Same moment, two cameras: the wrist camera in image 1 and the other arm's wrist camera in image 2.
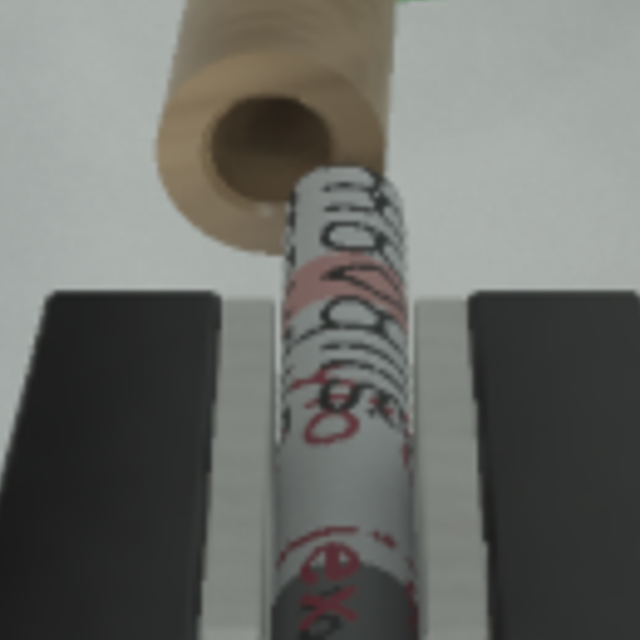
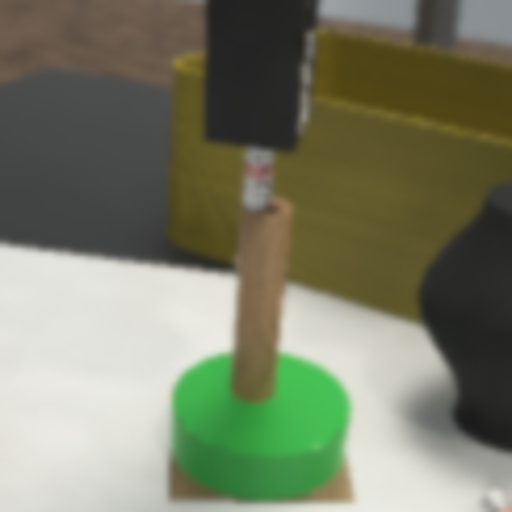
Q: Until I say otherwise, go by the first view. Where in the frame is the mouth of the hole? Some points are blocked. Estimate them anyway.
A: (271, 154)
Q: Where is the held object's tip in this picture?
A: (344, 216)
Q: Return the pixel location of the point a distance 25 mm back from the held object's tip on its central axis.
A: (344, 554)
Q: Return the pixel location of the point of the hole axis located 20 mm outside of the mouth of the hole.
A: (237, 398)
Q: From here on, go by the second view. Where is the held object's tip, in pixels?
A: (257, 202)
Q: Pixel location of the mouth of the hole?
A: (266, 207)
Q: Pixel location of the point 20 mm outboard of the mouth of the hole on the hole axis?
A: (273, 127)
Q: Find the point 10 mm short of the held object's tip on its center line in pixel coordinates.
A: (259, 163)
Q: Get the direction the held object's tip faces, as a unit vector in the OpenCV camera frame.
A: [-0.06, 0.88, 0.47]
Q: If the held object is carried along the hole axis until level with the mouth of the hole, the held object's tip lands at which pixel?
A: (256, 213)
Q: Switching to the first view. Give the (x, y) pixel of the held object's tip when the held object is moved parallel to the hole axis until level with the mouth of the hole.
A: (347, 187)
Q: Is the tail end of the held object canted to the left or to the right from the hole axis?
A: right
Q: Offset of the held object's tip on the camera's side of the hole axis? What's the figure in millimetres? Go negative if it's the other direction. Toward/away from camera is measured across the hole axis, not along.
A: -1.4
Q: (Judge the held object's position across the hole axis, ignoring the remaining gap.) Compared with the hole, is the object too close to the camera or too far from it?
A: Too far
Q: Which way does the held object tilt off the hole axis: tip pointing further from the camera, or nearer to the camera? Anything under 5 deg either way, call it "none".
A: none
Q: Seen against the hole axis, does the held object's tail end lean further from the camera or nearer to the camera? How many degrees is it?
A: further, 0.1 deg
